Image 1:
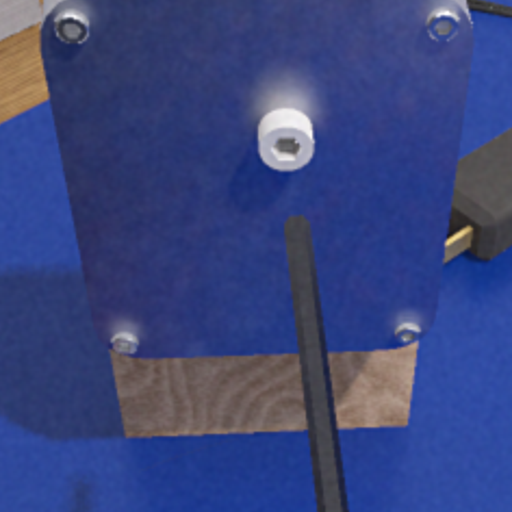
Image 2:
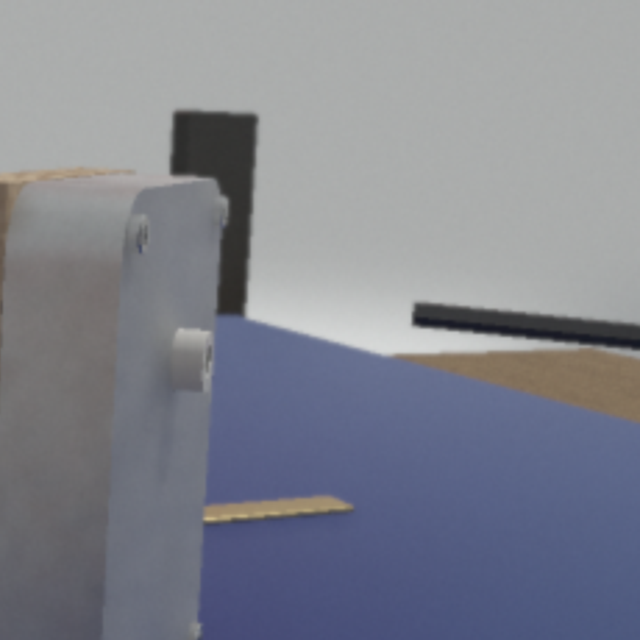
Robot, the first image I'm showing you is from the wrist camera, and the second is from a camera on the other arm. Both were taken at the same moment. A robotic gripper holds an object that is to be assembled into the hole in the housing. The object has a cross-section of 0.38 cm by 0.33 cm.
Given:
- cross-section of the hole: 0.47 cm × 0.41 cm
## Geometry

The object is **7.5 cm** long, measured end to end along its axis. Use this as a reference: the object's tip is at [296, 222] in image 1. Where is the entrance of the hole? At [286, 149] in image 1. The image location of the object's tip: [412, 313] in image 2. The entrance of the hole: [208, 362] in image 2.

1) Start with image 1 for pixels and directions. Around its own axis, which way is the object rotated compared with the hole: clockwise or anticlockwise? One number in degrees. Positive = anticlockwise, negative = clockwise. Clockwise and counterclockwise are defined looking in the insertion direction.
3
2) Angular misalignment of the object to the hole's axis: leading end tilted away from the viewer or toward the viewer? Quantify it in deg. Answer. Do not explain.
Toward, 2°
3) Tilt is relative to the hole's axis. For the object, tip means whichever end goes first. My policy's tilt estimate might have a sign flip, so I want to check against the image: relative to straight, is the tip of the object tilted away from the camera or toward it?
The tip is tilted toward the camera.
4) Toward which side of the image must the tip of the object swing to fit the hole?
Right
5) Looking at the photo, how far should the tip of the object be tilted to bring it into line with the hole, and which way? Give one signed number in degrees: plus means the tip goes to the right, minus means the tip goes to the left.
2°
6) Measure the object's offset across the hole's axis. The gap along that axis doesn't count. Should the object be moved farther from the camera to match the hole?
Yes
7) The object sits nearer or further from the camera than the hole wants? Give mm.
Nearer, 9.4 mm.
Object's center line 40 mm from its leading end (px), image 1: [324, 445]
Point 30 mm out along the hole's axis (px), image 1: [297, 277]
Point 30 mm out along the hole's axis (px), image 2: [419, 381]
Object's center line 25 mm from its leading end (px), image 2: [599, 333]
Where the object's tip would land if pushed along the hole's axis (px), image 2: [212, 298]
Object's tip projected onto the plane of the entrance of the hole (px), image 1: [285, 101]
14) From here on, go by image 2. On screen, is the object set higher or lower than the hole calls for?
higher
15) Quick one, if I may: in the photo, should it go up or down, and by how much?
Down, 9.3 mm
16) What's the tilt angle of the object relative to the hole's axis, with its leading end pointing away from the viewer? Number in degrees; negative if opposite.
-2
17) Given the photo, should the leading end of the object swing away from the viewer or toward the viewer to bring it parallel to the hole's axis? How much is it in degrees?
Away, 2°
